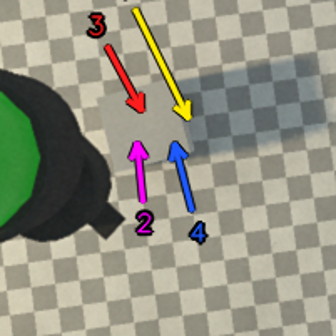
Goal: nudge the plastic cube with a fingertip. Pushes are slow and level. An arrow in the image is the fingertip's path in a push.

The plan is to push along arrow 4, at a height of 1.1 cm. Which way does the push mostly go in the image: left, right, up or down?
up

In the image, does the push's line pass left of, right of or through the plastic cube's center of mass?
Right of it

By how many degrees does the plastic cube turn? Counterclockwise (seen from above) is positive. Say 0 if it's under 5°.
18
